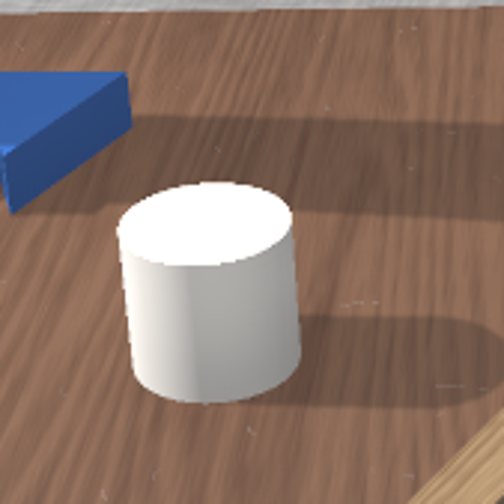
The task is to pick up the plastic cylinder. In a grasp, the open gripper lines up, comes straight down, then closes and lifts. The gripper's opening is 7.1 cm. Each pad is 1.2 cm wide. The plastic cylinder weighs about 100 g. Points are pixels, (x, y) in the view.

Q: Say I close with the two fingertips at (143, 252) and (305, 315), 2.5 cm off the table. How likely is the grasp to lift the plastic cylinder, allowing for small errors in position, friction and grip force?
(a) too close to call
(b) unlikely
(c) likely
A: c
